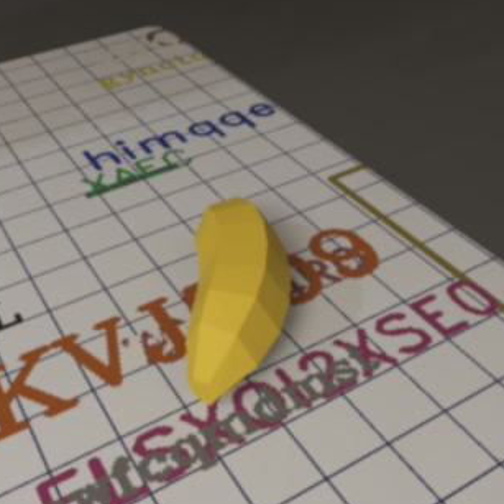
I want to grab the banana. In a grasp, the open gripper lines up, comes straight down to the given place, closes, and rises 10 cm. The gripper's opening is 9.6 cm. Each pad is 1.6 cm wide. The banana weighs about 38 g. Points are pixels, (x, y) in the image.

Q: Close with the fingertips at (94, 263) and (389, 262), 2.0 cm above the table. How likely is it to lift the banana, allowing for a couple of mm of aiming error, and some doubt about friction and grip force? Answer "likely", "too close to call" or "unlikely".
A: too close to call
